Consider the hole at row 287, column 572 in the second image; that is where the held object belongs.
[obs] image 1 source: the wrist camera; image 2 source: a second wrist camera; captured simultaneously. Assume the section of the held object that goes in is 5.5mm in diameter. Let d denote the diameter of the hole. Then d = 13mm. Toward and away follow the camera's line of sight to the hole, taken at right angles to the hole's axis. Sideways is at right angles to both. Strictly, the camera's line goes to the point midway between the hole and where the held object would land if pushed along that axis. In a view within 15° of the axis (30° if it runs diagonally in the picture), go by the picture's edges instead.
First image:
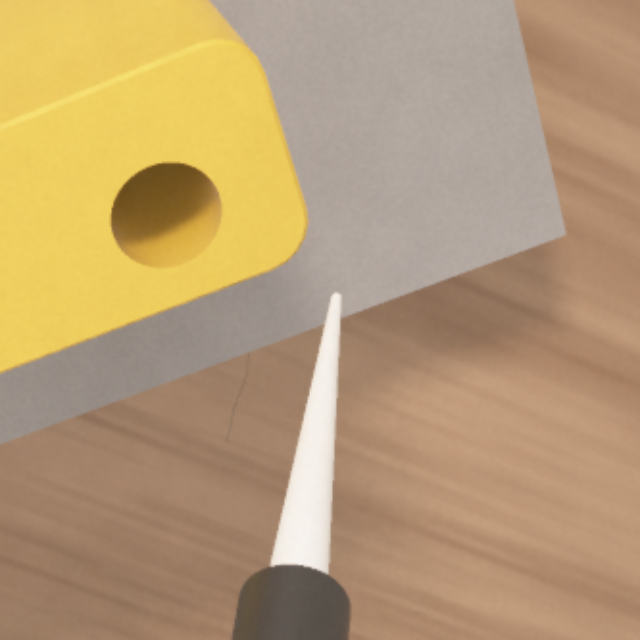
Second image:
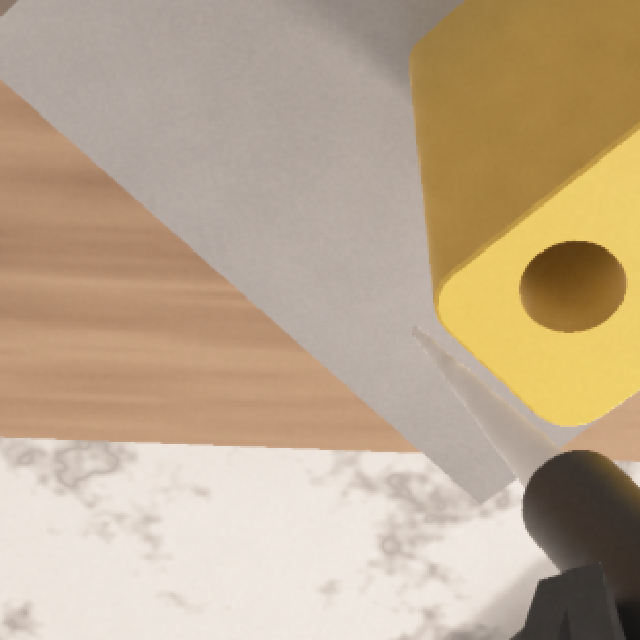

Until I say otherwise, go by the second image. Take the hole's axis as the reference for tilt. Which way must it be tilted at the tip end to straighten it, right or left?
right
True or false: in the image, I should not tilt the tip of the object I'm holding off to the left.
True
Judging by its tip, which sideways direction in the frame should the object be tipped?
Right
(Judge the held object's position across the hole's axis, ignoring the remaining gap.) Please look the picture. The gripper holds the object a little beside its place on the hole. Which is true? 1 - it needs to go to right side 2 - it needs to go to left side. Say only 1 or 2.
1
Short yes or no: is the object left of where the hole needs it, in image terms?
Yes
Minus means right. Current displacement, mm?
19.1 mm
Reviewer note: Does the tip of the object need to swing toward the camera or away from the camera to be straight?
The tip needs to swing 12.6° toward the camera.
